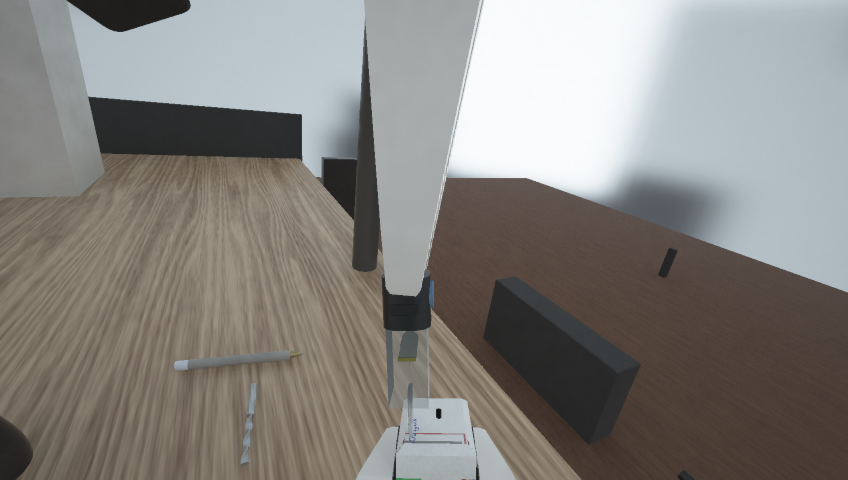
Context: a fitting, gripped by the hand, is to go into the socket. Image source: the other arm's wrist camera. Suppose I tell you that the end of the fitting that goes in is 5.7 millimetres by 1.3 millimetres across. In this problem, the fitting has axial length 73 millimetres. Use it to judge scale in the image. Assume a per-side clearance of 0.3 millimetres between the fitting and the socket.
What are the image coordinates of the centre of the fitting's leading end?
(411, 432)
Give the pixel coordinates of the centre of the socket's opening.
(438, 413)
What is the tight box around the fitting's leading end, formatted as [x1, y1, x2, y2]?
[408, 427, 414, 438]
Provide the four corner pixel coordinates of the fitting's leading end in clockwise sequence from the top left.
(410, 427), (414, 427), (412, 438), (408, 438)
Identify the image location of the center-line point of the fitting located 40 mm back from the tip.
(407, 312)
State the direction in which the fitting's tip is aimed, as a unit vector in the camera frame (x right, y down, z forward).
[0.03, 0.99, 0.12]
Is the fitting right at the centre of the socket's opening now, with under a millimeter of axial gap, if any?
Yes
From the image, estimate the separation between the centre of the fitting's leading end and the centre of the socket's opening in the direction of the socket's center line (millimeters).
0 mm
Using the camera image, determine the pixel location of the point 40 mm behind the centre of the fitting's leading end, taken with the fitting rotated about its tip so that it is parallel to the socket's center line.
(410, 312)
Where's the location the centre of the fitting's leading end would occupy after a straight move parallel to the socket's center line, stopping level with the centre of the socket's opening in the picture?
(411, 433)
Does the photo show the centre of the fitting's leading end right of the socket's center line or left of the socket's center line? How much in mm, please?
Left, 9 mm
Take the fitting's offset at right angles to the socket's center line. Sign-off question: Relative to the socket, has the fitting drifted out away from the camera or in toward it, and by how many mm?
In toward the camera, 11 mm
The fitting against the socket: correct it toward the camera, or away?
away
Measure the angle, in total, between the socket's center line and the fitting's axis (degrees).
1°
